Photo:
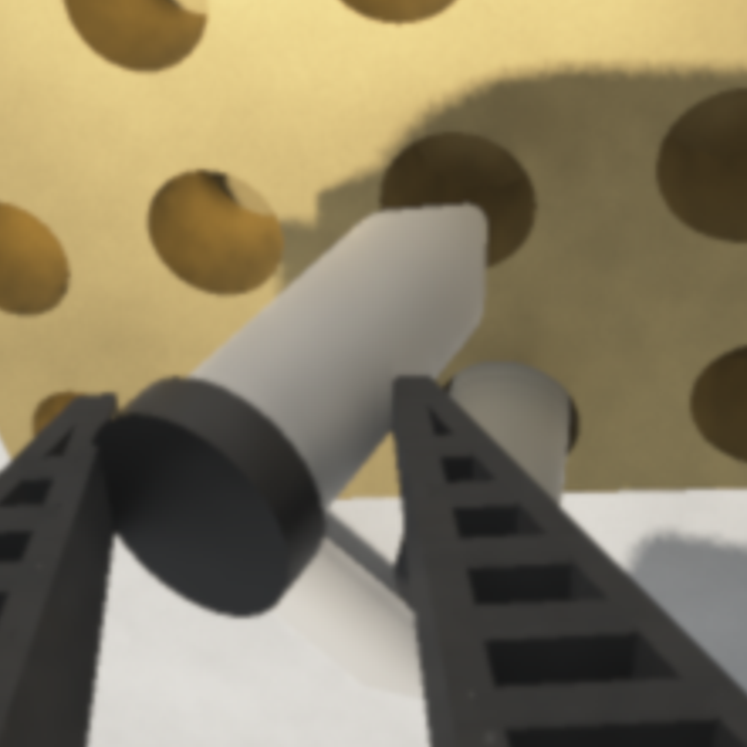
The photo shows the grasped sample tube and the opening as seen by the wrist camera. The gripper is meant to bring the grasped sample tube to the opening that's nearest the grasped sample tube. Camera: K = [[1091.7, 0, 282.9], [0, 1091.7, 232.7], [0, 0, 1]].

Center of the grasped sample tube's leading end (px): (469,221)
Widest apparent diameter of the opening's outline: 158 px
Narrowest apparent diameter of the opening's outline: 137 px
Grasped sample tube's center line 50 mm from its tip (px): (274,424)
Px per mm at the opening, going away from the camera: 5.9
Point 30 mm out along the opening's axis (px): (423,312)
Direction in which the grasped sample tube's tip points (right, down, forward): [0.54, -0.44, 0.72]
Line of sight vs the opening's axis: 28°
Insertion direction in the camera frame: [0.27, -0.48, 0.83]
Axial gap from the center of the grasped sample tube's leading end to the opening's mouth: 11.1 mm
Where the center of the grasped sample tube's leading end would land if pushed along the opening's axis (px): (479,185)
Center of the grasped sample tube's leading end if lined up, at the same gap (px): (445,240)
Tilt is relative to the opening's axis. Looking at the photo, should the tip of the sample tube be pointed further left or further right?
It should be pointed further left.
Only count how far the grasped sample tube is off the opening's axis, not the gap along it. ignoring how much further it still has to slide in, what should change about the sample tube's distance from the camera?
make it farther
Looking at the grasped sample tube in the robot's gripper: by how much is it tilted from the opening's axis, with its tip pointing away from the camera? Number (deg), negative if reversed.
-4
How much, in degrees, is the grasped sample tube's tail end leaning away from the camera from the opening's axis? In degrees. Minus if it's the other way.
4
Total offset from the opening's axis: 4.7 mm
